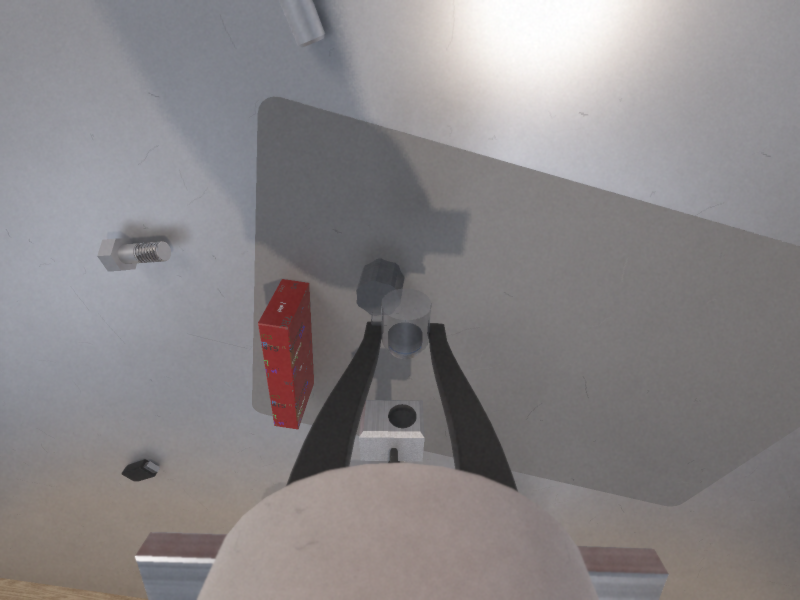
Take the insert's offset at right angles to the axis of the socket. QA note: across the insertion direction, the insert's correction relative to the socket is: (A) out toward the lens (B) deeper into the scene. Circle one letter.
B

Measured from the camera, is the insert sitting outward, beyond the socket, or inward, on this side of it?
Inward

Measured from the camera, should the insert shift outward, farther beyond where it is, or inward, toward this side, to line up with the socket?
Outward
